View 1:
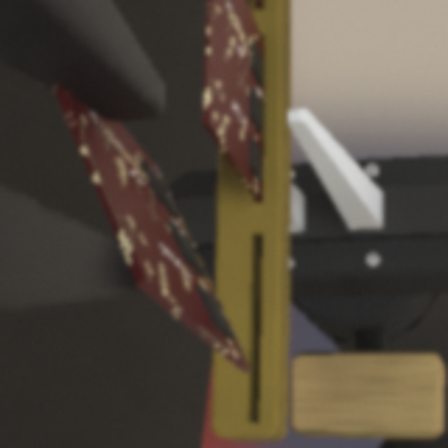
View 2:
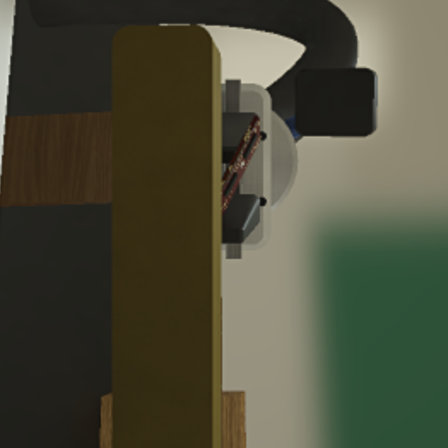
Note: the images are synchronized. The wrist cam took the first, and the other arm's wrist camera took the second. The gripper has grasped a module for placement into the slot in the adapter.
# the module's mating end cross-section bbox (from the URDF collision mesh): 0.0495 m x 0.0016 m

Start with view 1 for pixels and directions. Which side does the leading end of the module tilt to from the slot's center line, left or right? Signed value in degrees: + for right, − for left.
1
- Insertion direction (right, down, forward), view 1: [0.26, 0.10, 0.96]
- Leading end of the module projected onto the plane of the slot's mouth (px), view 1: (255, 316)
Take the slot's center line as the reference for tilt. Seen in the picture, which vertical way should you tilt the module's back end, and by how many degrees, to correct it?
Down, 4°
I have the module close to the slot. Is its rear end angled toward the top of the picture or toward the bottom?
Top
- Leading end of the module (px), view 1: (199, 265)
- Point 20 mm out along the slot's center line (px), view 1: (239, 313)
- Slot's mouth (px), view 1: (255, 327)
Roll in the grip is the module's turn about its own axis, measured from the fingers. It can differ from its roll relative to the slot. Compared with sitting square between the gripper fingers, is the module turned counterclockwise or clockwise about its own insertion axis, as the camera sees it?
Counterclockwise
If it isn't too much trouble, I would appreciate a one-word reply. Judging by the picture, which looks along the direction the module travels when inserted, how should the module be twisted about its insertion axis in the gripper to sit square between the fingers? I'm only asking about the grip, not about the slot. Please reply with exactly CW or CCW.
CW
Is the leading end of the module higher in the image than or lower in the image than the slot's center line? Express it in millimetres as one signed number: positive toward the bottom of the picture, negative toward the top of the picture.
-2.7
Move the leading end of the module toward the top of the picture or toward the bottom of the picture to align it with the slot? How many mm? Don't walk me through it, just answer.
Down, 2.7 mm
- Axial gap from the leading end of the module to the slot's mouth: 58.8 mm
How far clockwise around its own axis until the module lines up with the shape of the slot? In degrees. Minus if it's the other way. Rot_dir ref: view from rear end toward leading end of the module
27
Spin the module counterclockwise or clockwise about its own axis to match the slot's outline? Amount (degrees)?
Clockwise, 27°
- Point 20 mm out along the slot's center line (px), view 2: (203, 184)
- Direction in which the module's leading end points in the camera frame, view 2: [-0.05, -0.07, -1.00]
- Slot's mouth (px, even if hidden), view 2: (190, 187)
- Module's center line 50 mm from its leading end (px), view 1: (111, 172)
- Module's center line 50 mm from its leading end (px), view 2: (229, 192)
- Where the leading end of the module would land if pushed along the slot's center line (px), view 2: (190, 201)
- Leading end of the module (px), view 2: (219, 189)
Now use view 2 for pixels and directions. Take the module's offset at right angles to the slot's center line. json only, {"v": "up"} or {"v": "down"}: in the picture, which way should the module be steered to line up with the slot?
{"v": "up"}
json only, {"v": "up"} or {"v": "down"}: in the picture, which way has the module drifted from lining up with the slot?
{"v": "down"}
